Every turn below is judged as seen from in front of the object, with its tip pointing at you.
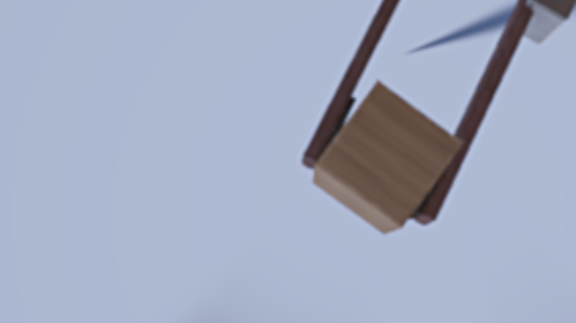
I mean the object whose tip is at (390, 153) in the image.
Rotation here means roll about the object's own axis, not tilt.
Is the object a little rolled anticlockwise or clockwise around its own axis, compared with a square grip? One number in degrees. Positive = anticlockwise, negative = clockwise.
-9
